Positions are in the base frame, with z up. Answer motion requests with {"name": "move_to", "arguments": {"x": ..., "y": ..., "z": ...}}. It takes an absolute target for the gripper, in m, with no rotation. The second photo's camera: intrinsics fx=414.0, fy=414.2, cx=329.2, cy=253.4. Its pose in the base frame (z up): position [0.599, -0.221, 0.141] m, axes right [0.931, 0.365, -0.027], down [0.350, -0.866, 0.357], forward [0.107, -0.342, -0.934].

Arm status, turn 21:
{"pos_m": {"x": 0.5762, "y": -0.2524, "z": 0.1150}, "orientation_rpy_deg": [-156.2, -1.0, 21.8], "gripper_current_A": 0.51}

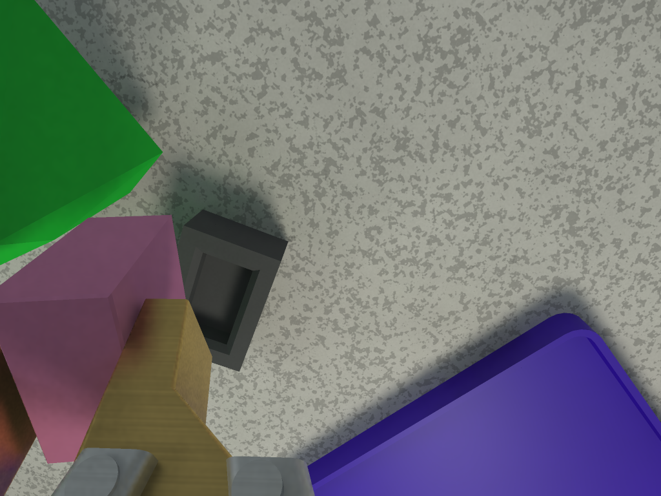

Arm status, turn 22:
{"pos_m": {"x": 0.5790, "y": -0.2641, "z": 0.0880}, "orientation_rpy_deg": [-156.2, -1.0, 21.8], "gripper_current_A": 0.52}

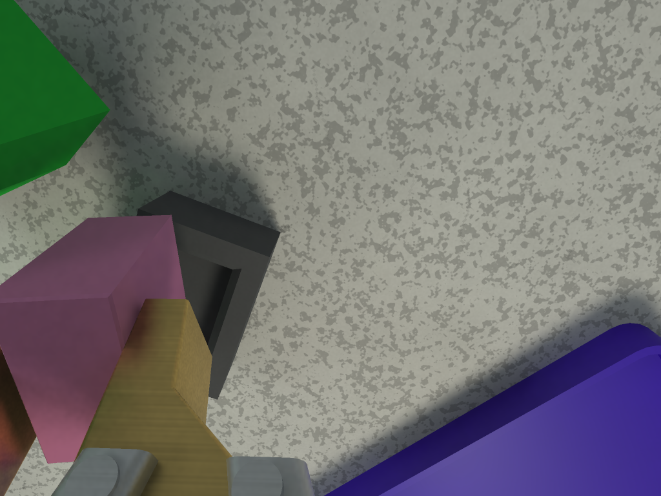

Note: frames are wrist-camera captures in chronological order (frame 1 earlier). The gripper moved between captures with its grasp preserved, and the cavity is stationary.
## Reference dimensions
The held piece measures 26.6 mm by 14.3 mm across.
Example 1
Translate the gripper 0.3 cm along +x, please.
{"name": "move_to", "arguments": {"x": 0.5820, "y": -0.2641, "z": 0.0880}}
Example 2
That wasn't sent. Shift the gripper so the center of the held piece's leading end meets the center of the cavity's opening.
{"name": "move_to", "arguments": {"x": 0.5850, "y": -0.2759, "z": 0.0766}}
